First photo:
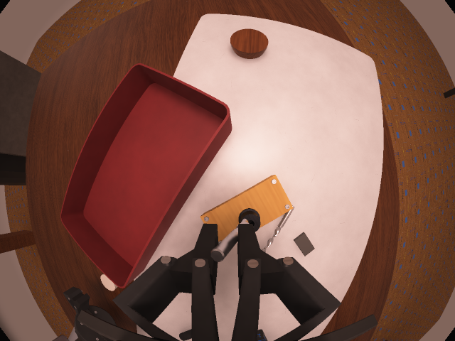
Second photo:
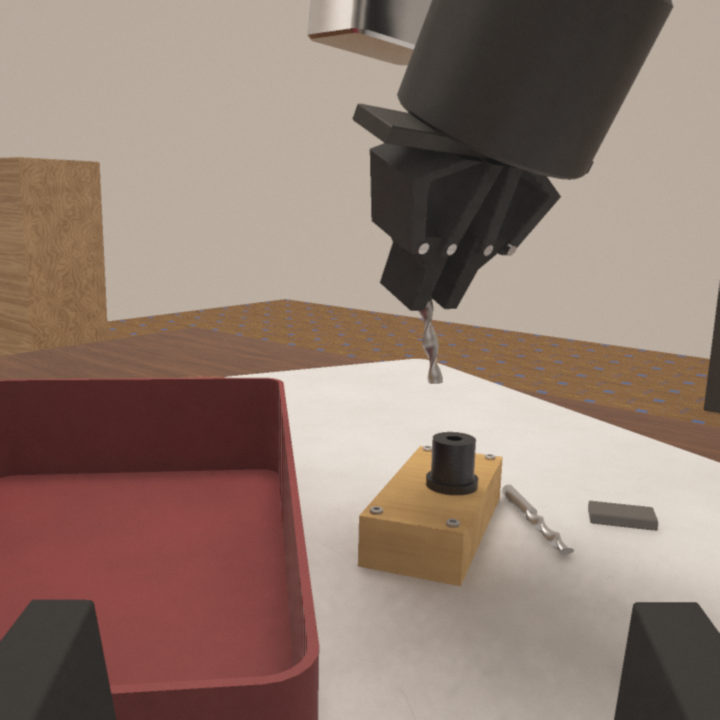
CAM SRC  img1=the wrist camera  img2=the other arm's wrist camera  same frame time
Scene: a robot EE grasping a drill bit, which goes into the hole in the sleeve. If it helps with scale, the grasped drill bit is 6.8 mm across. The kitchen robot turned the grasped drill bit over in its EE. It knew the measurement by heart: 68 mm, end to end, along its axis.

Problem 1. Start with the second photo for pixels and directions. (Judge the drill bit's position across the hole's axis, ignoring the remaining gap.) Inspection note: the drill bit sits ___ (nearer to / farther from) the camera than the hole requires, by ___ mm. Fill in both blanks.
Farther from, 1.5 mm
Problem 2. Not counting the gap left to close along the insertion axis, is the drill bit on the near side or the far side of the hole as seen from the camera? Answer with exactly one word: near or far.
far
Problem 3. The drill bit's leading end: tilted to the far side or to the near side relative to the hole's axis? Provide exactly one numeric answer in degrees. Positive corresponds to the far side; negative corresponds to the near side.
10
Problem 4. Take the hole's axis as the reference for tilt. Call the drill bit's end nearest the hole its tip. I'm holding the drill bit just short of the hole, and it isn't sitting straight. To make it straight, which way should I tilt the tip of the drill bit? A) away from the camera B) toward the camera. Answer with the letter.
B
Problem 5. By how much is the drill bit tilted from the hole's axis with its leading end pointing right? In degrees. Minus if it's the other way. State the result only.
9
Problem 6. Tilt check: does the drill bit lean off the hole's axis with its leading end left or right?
right
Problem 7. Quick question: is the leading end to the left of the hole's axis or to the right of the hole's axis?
left
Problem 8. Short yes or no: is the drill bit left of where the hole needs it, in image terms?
Yes
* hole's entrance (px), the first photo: (250, 223)
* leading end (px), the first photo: (246, 222)
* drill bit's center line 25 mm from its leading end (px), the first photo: (239, 230)
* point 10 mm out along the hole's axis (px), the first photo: (251, 226)
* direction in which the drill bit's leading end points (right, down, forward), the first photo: [0.30, 0.06, 0.95]
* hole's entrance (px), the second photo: (454, 438)
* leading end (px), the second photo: (435, 382)
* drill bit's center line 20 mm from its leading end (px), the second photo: (429, 339)
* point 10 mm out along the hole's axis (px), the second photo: (455, 416)
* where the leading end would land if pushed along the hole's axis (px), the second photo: (433, 436)
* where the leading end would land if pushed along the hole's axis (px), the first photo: (245, 215)
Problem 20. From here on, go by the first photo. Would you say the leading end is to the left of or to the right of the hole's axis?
left
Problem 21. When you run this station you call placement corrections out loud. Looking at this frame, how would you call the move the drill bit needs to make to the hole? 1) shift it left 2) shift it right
2
